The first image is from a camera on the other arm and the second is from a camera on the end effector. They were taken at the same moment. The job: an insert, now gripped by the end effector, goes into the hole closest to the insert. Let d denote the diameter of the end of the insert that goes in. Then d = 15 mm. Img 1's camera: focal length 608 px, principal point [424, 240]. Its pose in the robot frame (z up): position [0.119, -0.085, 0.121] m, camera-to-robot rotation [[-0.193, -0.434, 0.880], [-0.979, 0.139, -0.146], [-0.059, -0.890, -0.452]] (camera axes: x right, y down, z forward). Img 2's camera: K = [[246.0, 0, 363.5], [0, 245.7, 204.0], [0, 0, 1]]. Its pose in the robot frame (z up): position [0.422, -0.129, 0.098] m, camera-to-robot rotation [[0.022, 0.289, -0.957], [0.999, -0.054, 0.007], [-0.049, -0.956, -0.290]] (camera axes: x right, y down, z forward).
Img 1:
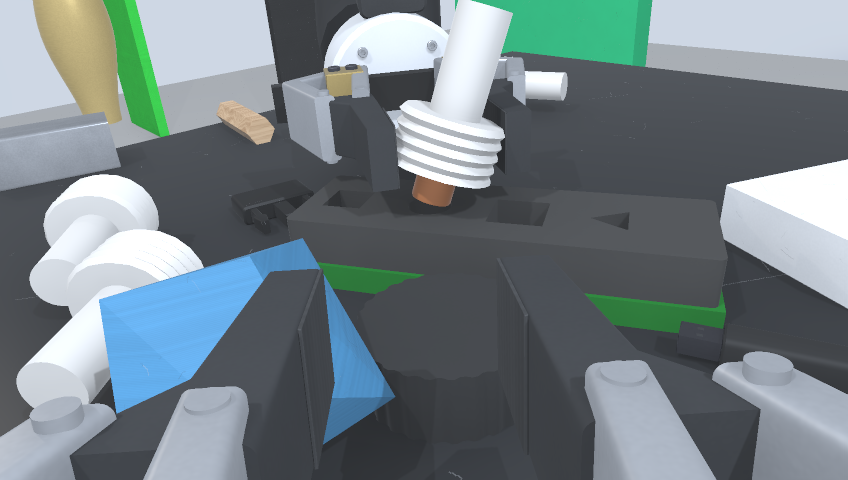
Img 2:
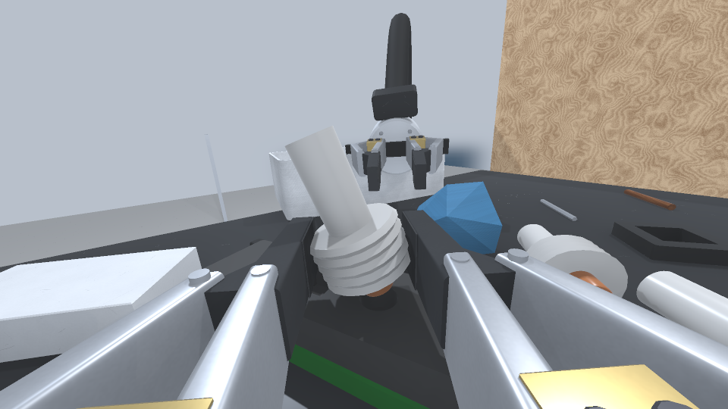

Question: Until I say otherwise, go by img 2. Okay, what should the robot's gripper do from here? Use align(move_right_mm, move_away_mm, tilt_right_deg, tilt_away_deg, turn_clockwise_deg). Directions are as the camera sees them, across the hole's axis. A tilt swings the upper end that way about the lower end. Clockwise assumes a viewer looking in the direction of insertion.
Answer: align(0.0, -3.6, 19, 4, 0)
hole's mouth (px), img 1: [430, 205]
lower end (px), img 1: [430, 199]
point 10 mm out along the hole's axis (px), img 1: [428, 180]
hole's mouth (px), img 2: [378, 297]
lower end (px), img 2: [378, 284]
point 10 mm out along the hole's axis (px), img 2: [378, 277]
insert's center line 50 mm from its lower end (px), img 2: [332, 185]
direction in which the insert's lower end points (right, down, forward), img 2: [0.38, 0.87, 0.32]
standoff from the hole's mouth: 4.0 mm
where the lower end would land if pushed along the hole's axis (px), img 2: [378, 292]
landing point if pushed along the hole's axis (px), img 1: [431, 208]
